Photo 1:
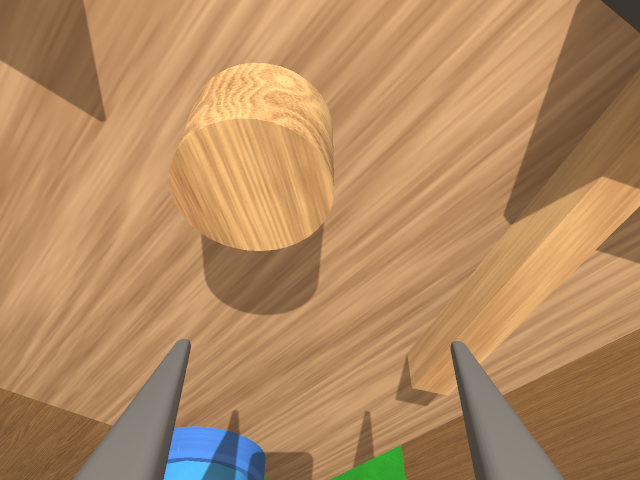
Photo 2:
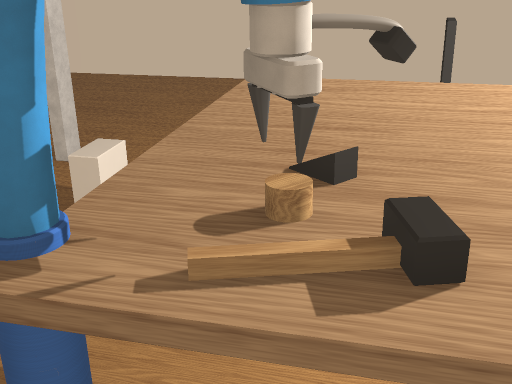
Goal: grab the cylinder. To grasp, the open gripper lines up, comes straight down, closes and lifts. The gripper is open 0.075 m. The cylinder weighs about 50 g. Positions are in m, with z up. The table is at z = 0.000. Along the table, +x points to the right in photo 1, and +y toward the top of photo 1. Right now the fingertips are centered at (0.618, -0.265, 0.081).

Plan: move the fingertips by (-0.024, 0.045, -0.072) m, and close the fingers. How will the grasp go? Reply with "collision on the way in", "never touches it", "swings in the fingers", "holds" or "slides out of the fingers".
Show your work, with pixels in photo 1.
Open fingertips: (137, 83) and (363, 84)
Their height above the table: 0.009 m
Way in: clear.
The fingers overlap it by 0.029 m from their tips.
They meet a corner or a slope.
That's too steep for friction to hold.
Answer: slides out of the fingers
